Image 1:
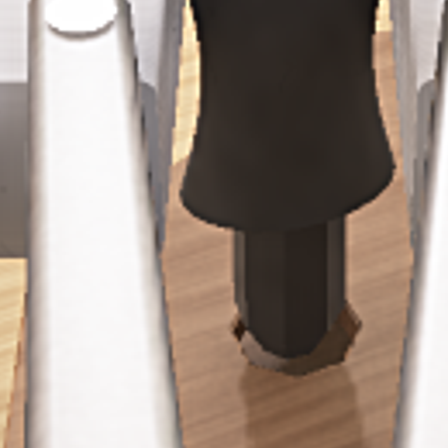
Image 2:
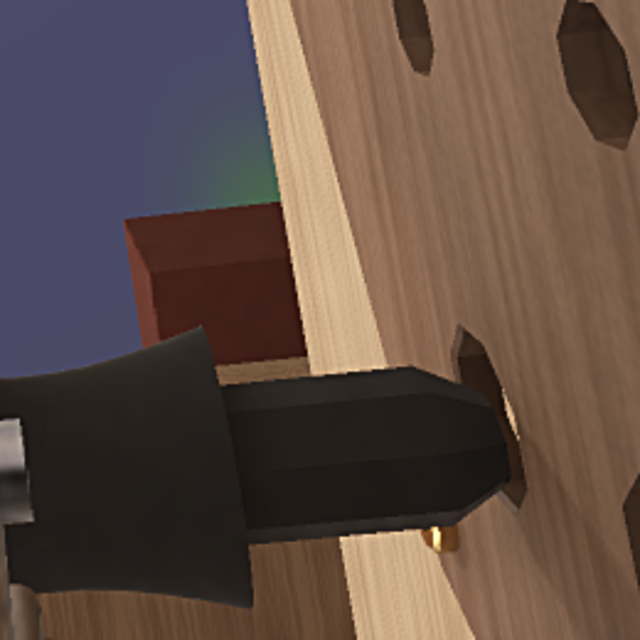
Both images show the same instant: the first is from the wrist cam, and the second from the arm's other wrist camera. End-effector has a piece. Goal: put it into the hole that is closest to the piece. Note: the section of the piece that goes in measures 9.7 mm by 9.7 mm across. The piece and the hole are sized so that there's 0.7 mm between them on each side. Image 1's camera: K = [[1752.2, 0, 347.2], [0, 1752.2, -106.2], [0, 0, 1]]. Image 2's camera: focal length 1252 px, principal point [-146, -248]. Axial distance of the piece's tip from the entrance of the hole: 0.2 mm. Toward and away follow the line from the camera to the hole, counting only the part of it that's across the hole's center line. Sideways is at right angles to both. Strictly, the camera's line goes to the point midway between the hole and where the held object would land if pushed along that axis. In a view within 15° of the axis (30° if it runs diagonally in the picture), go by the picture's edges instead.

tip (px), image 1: [289, 335]
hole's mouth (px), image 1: [295, 326]
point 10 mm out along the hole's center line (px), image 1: [296, 248]
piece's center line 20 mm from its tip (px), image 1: [288, 174]
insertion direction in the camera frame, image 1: [-0.02, 0.85, 0.52]
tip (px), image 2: [492, 438]
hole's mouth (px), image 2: [486, 417]
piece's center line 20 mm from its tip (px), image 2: [218, 464]
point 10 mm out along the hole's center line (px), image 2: [350, 430]
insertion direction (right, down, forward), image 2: [0.99, -0.14, -0.08]
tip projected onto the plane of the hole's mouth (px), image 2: [494, 438]
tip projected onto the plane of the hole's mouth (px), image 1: [289, 337]
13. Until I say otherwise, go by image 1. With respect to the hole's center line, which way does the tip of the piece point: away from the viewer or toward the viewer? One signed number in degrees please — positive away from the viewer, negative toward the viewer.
0
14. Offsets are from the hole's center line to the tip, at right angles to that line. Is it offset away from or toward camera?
Toward
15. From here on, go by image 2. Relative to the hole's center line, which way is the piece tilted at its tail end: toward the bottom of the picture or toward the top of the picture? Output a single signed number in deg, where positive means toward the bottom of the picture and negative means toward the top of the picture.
0
